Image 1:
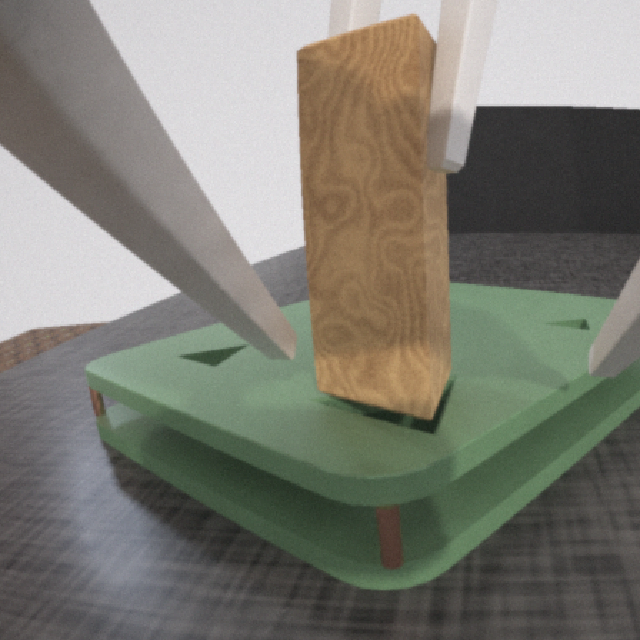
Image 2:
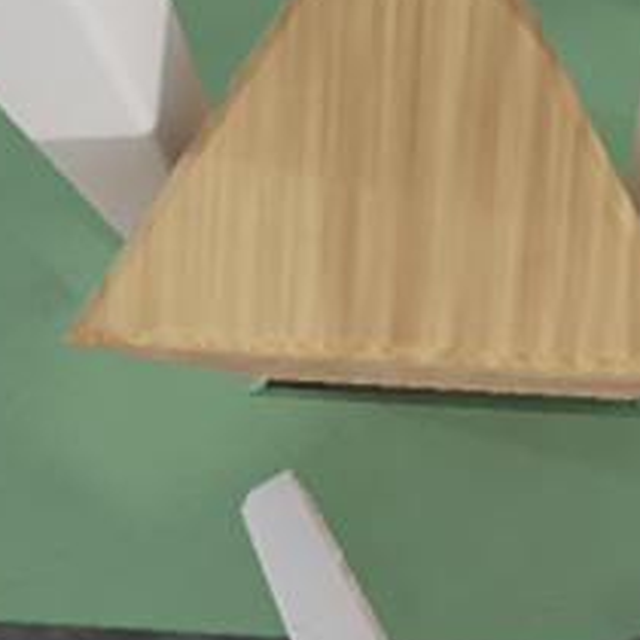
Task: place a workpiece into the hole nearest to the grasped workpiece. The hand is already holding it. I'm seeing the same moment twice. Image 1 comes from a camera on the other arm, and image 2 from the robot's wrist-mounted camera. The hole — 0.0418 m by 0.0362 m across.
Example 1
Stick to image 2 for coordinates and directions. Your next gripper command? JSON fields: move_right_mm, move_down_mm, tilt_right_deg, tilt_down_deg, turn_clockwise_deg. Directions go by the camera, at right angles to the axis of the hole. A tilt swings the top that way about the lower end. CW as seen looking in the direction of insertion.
{"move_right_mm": 0.0, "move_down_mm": 0.4, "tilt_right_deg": 0, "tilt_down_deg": 0, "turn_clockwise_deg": 0}
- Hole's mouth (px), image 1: (399, 400)
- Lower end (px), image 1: (400, 394)
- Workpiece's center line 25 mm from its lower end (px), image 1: (394, 301)
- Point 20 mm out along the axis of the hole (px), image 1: (395, 326)
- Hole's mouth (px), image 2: (456, 289)
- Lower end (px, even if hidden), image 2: (455, 284)
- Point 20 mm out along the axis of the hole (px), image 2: (448, 274)
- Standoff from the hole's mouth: 1.5 mm
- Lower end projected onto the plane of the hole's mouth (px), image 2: (456, 285)
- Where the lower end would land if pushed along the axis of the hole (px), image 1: (400, 400)
